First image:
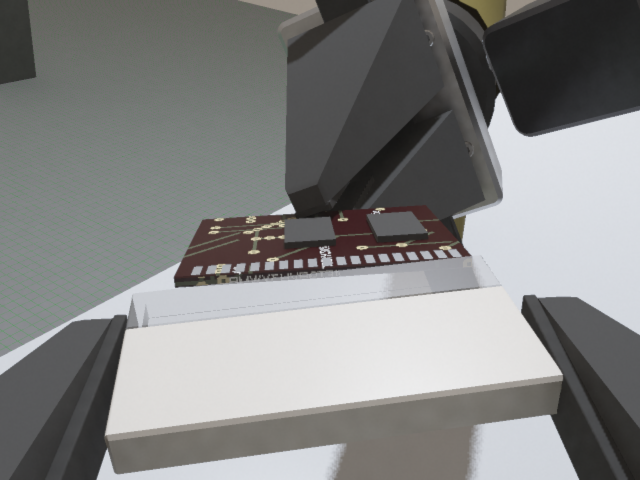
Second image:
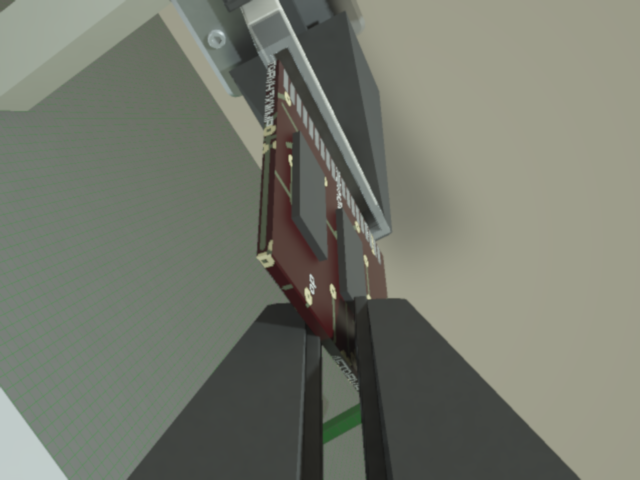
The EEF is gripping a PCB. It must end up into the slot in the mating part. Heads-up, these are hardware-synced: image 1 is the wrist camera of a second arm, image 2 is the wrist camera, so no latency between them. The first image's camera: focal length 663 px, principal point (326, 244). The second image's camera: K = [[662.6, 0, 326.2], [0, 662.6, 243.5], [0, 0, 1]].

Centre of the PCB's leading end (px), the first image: (324, 272)
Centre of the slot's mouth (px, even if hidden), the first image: (312, 290)
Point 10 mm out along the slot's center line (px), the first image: (303, 252)
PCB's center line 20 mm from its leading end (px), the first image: (318, 234)
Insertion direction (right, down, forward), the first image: [0.14, 0.49, -0.86]
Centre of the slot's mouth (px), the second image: (334, 156)
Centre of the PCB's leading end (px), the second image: (333, 172)
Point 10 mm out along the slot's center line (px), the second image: (354, 199)
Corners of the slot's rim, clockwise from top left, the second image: (272, 55), (287, 47), (381, 230), (369, 236)
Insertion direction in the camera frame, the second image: [-0.27, -0.70, 0.66]
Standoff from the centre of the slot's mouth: 5.7 mm
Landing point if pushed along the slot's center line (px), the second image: (323, 149)
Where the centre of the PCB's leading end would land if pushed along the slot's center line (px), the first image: (331, 295)
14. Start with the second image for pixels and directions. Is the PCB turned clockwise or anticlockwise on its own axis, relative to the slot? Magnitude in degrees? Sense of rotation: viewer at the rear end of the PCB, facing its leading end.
Anticlockwise, 1°
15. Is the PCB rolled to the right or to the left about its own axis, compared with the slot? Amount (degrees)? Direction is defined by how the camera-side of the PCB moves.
Left, 1°
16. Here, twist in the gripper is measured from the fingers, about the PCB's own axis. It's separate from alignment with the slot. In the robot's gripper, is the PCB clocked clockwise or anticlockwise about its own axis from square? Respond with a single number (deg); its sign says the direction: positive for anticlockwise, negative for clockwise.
20
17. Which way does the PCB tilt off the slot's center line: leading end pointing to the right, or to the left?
Right
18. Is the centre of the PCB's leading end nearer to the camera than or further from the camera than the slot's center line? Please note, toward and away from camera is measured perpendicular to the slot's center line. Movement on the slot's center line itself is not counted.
Nearer
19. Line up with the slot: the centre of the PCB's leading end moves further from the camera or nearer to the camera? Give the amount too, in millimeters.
Further, 2.2 mm
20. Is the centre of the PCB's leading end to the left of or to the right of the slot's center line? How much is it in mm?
Left, 1.2 mm
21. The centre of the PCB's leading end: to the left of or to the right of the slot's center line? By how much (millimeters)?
Left, 1.2 mm
